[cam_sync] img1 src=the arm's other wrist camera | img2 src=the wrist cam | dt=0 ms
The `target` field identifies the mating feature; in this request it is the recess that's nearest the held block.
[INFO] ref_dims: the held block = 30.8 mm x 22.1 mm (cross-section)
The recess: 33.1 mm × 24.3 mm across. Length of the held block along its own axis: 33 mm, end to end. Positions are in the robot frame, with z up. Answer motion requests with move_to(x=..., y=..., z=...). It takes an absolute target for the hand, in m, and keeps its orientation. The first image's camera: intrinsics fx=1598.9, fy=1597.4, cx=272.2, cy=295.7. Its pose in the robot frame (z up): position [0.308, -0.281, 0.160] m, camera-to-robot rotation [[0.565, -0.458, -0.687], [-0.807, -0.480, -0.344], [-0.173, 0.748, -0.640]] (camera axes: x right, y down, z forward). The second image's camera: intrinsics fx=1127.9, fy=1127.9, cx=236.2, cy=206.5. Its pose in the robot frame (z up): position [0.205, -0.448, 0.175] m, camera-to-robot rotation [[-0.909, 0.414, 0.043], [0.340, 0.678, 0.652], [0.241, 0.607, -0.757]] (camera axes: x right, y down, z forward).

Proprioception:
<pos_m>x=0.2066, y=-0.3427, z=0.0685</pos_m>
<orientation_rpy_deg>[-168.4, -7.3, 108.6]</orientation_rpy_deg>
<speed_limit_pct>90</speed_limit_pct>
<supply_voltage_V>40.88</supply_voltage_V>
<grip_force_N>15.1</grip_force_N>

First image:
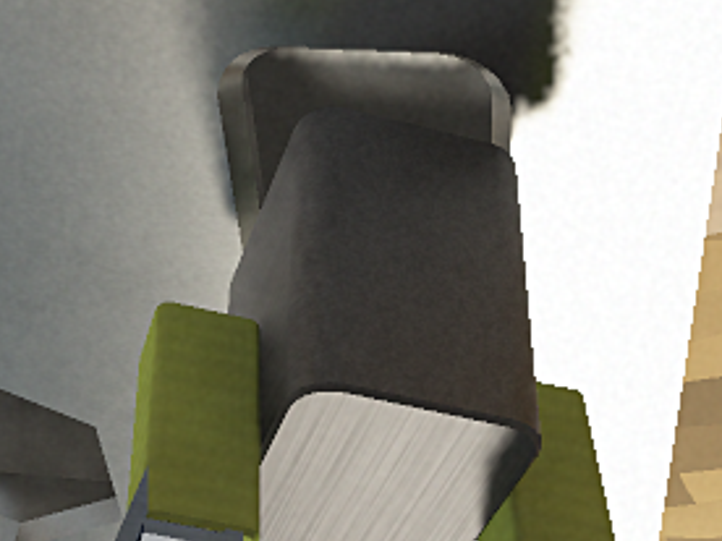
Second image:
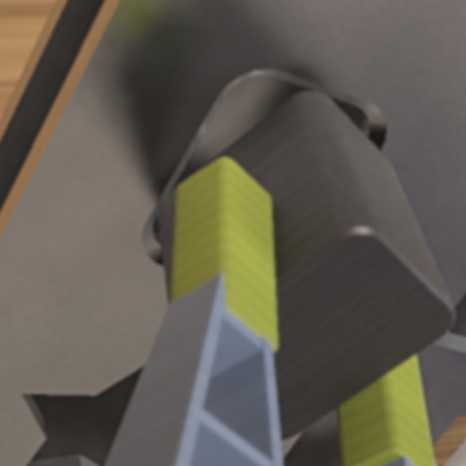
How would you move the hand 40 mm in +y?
move_to(x=0.2066, y=-0.3027, z=0.0685)
